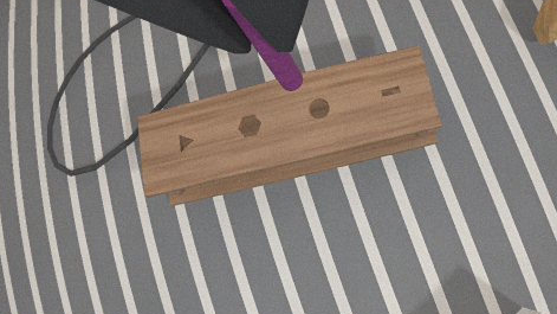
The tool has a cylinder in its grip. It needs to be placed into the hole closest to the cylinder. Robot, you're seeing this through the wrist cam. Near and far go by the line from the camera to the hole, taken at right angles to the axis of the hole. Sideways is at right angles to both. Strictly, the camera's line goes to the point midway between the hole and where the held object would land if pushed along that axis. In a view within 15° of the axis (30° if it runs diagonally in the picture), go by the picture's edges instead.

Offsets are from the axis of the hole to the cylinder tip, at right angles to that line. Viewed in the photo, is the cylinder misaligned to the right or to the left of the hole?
Left
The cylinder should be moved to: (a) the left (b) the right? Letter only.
b
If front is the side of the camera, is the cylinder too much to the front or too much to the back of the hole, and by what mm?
Too much to the back, 3.9 mm.
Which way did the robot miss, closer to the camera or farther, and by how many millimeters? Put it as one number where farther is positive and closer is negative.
+3.9 mm
